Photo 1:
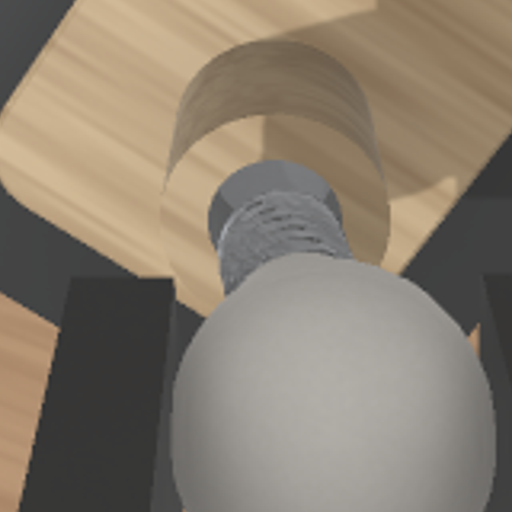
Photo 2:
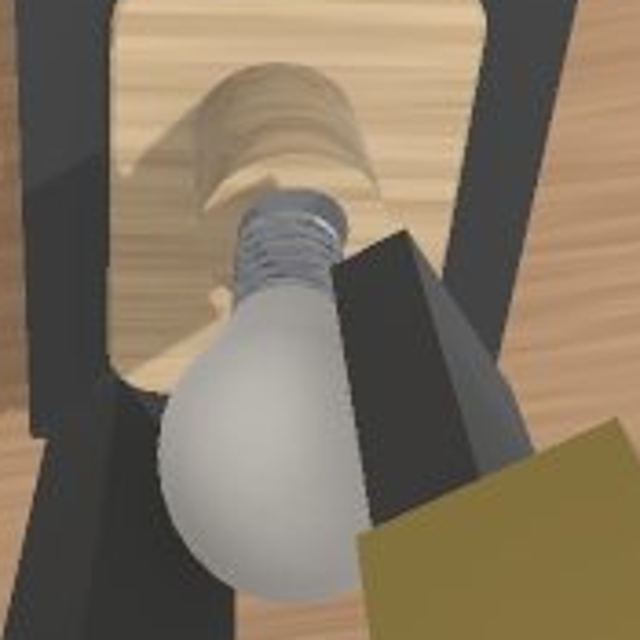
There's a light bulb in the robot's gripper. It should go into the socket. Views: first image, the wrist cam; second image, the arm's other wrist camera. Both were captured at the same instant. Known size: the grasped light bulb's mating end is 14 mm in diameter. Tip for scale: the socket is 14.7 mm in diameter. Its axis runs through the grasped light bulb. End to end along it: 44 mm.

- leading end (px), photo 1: x=280, y=246
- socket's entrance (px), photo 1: x=274, y=222
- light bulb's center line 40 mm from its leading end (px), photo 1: x=353, y=506
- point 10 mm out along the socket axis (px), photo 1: x=275, y=269
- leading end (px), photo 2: x=289, y=248
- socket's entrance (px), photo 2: x=293, y=233
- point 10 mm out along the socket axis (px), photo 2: x=303, y=284
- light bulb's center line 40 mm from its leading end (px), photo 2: x=290, y=538
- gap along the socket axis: 3.5 mm
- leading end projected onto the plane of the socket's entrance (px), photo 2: x=285, y=230
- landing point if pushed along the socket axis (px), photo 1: x=280, y=230
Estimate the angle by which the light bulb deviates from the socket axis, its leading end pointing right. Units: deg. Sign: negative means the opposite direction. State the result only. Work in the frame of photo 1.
-7
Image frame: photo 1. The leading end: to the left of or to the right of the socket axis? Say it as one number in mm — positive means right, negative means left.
0.6
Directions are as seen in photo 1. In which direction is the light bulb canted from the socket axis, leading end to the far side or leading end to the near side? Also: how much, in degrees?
near side, 1 degree
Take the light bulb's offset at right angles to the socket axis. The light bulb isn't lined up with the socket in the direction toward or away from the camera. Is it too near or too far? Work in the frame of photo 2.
Too near
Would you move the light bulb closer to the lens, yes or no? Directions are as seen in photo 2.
No
